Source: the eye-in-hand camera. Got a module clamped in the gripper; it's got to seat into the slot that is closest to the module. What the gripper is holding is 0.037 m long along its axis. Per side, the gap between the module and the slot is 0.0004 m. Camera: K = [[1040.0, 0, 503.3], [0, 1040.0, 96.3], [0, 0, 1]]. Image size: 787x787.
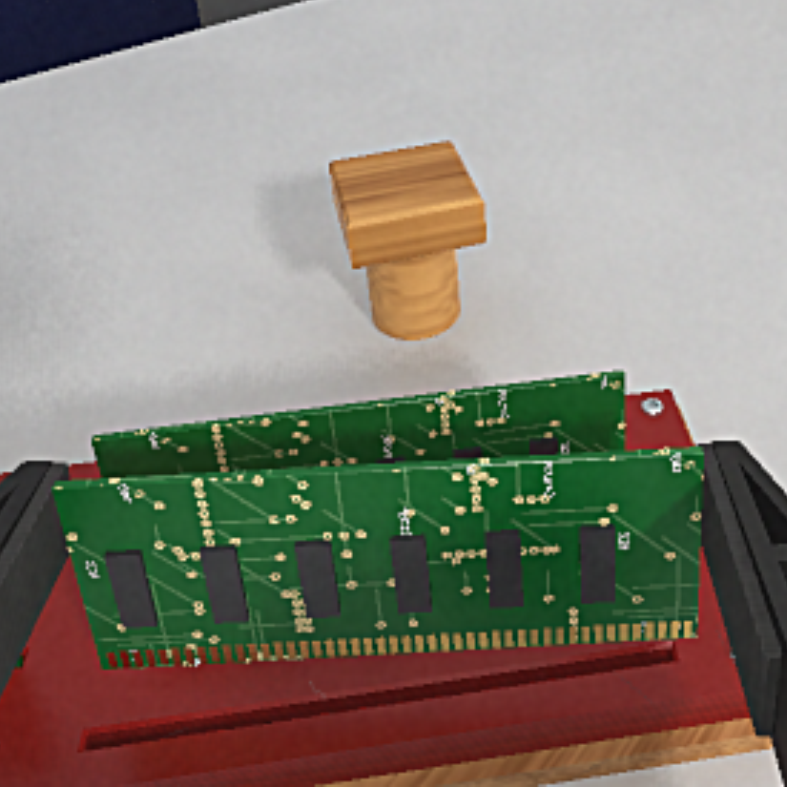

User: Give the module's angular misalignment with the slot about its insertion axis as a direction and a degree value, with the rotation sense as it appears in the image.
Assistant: clockwise 6 deg
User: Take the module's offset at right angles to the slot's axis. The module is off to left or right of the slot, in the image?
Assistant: Right
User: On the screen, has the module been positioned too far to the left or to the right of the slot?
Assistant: It has been positioned too far to the right.
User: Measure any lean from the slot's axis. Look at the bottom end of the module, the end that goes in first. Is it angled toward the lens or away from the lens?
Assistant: toward
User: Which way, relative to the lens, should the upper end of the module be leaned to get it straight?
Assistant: Toward the lens
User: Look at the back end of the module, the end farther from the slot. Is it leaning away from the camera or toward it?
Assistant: Away
